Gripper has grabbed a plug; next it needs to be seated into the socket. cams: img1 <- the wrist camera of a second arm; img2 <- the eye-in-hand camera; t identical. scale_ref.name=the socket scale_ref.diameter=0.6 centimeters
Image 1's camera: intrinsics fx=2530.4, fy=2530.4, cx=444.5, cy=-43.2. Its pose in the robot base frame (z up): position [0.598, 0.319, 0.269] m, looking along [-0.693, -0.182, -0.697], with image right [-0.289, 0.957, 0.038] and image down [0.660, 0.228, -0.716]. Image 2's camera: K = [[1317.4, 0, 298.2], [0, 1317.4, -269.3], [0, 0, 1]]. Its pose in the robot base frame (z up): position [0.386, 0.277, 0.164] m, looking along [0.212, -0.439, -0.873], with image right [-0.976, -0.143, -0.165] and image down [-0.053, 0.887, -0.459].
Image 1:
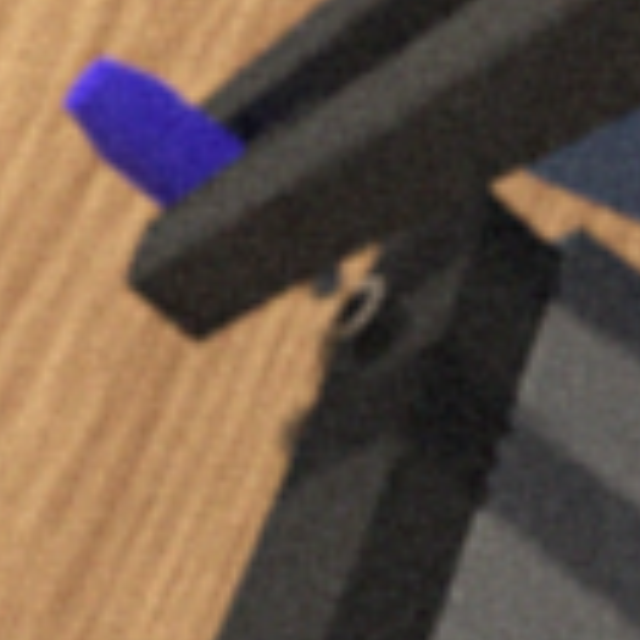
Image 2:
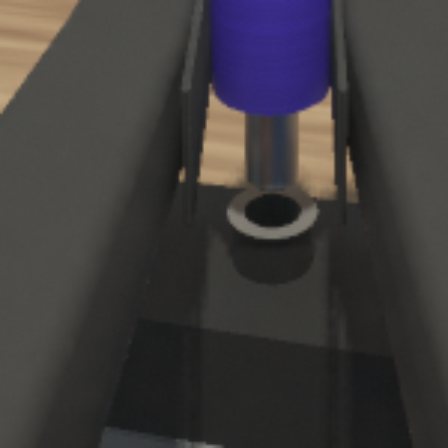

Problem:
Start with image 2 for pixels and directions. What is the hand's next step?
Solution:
It's lined up and straight, so guide it straight in.
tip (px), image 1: (334, 289)
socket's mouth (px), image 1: (354, 307)
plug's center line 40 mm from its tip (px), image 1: (90, 85)
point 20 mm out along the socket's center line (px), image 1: (236, 208)
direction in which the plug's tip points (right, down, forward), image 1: [0.70, 0.64, 0.32]
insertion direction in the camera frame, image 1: [0.69, 0.64, 0.32]
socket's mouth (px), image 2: (272, 211)
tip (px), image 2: (272, 181)
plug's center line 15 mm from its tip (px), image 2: (271, 48)
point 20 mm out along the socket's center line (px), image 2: (271, 35)
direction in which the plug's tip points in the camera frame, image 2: [0.00, 0.97, 0.24]
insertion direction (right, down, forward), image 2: [0.00, 0.97, 0.25]
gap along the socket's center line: 3.6 mm
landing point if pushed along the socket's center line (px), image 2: (272, 212)
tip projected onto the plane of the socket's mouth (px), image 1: (355, 307)
